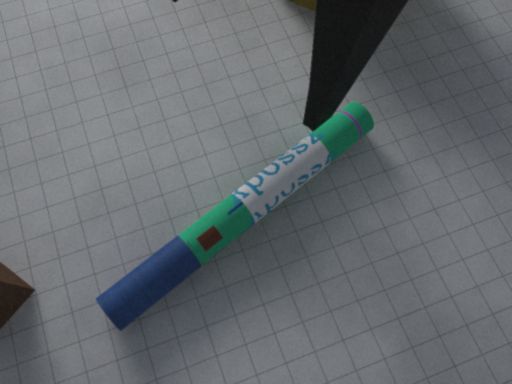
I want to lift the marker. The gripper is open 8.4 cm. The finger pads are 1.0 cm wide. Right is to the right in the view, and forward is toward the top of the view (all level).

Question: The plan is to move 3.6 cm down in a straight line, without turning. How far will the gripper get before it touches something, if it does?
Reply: About 1.6 cm
